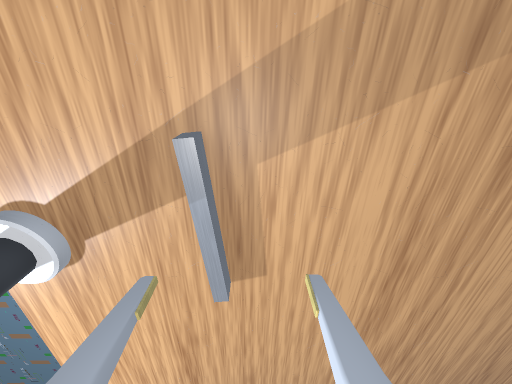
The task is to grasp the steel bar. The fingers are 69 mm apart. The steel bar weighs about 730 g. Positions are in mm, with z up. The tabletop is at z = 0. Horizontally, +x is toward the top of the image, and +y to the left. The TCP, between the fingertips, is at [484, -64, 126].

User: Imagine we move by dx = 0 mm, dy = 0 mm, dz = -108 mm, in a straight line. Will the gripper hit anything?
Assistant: Yes

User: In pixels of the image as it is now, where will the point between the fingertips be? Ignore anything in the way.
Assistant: [242, 184]

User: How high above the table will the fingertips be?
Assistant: 18 mm

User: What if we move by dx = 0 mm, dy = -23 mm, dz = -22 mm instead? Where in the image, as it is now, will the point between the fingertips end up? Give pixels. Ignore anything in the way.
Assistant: [275, 245]

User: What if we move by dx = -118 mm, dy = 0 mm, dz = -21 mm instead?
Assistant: [241, 363]
